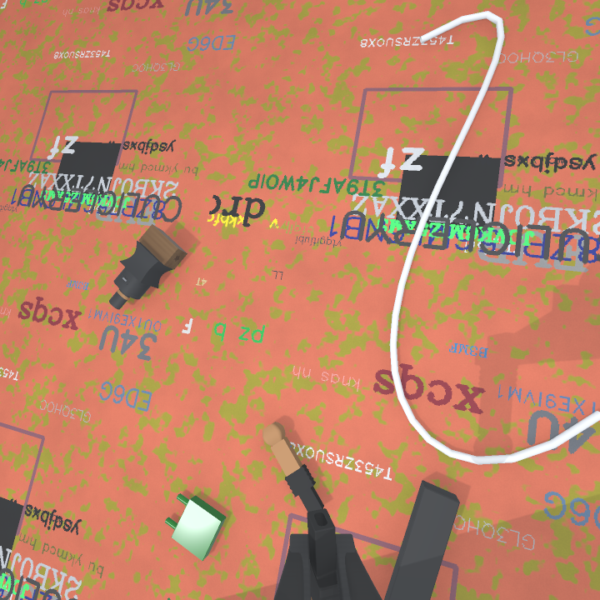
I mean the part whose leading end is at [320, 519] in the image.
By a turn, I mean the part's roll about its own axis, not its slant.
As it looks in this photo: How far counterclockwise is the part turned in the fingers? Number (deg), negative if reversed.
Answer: 13
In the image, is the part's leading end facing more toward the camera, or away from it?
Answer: toward
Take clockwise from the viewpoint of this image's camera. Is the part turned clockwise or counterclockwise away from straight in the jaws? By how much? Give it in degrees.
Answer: 13° counterclockwise
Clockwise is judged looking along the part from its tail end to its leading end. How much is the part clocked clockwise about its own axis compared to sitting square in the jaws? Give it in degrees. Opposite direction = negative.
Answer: 13
